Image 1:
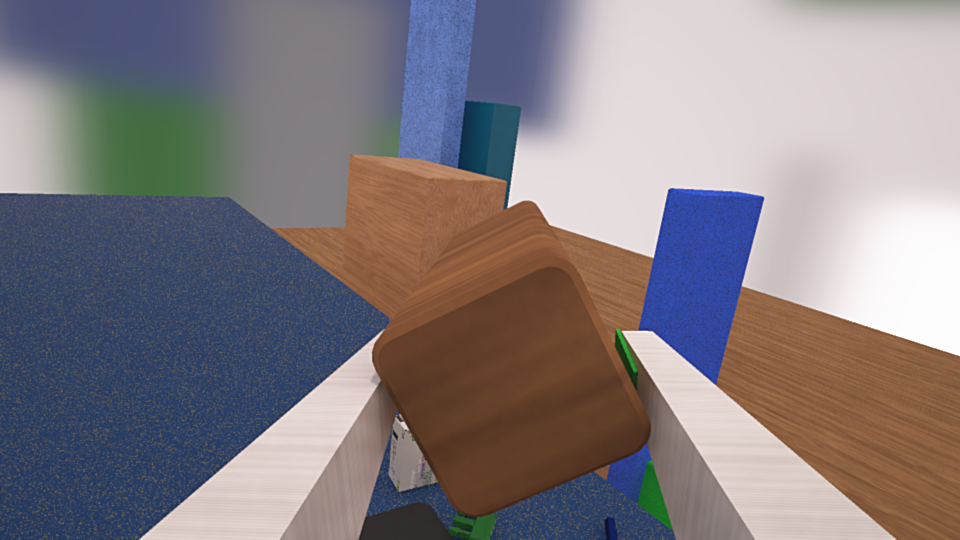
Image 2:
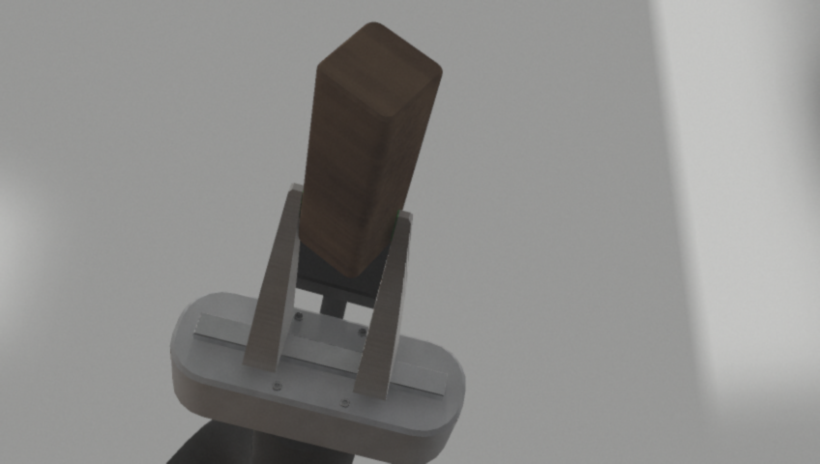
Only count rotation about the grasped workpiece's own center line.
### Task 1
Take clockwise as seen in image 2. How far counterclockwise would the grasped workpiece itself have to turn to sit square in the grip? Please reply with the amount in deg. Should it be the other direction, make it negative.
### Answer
+26.2
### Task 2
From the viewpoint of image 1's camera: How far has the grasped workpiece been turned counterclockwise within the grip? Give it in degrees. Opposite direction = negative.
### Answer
+26.2
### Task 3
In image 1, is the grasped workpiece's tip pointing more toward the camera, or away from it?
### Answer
away
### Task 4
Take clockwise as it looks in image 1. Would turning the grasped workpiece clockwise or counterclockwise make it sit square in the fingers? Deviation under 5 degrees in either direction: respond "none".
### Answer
clockwise
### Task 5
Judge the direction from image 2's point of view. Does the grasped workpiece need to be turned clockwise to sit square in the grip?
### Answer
no
